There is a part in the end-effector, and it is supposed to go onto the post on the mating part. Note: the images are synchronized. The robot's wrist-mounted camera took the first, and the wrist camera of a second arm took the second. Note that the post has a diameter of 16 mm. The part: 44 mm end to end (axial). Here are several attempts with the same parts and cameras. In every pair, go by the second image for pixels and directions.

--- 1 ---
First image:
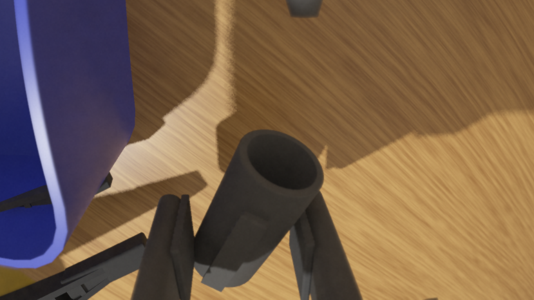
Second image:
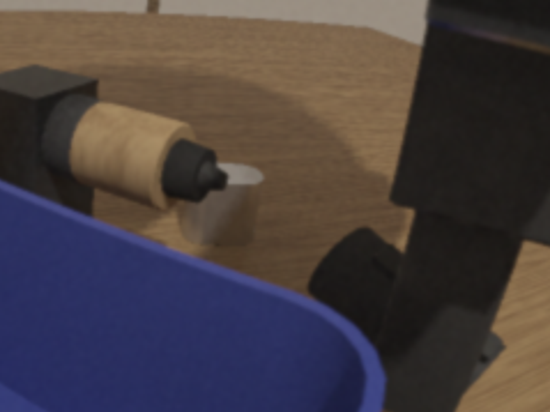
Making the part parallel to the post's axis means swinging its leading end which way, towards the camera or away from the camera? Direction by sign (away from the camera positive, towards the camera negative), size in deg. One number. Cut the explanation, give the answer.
-13
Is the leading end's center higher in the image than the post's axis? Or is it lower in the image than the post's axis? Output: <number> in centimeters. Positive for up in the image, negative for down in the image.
-1.03

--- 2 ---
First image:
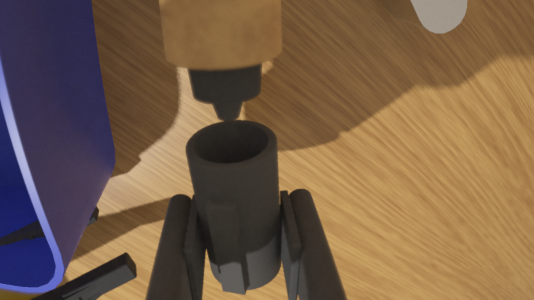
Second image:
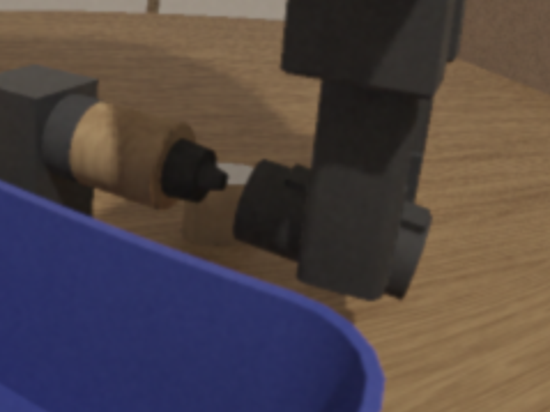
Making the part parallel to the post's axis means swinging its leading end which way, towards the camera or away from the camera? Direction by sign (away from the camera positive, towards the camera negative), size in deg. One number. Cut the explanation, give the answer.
4
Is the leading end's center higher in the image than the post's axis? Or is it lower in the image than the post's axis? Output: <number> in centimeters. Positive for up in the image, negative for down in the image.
-0.22
